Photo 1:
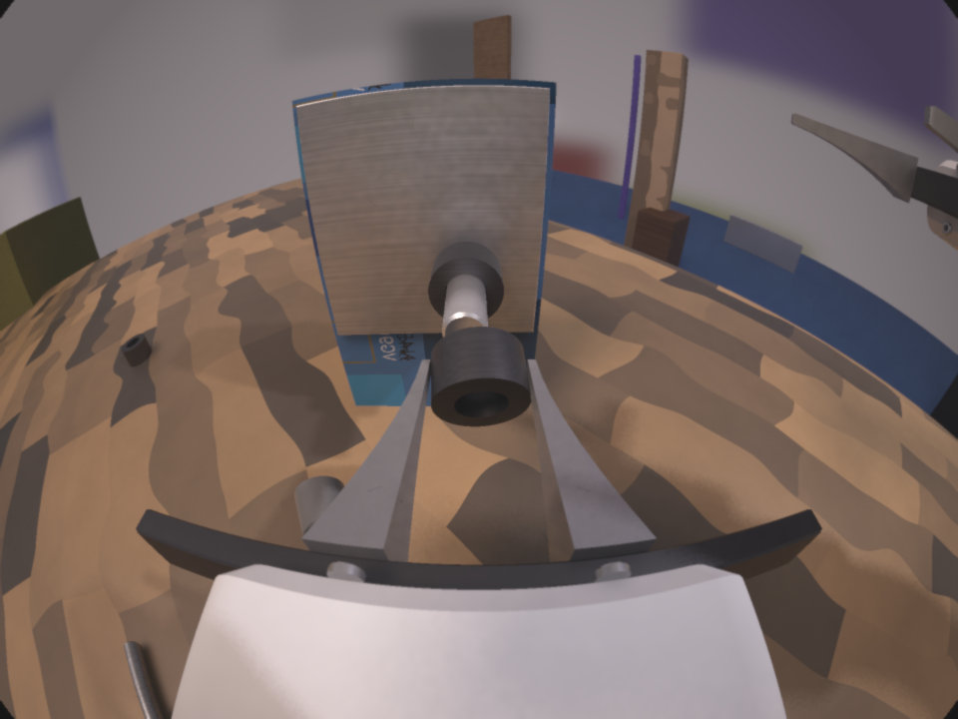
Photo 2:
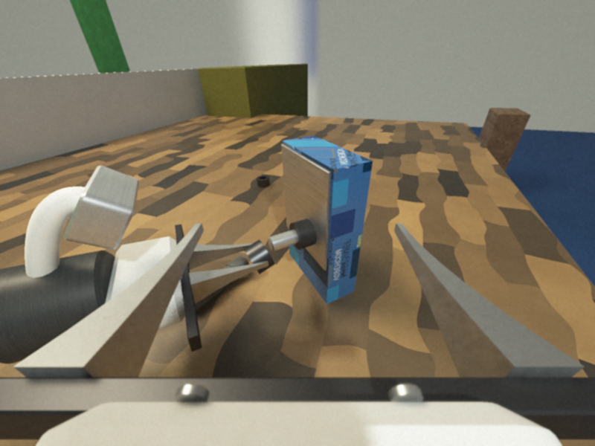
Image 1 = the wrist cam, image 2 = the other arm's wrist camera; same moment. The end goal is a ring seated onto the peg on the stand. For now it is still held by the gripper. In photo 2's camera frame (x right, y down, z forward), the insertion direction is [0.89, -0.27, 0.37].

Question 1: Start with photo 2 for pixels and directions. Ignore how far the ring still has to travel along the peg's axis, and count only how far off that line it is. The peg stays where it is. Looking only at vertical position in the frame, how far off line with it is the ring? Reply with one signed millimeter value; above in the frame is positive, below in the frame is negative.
-5.5 mm
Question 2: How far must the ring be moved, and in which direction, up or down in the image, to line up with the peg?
5.5 mm up
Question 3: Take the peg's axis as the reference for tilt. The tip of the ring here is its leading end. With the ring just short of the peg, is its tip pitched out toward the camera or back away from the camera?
Out toward the camera
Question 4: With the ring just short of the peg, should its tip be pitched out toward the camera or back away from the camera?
Back away from the camera
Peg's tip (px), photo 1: (465, 333)
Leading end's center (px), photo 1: (477, 356)
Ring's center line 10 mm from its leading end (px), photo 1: (479, 386)
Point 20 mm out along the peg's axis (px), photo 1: (464, 380)
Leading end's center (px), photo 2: (266, 252)
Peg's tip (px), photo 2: (270, 244)
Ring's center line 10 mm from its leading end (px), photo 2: (257, 258)
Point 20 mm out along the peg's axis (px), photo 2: (248, 251)
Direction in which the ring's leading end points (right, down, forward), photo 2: [0.82, -0.51, 0.24]
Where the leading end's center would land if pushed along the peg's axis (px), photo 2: (272, 250)
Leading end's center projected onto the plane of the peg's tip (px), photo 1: (477, 345)
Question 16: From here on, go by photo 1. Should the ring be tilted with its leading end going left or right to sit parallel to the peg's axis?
Right
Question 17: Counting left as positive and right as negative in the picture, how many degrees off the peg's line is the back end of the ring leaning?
-3.2°
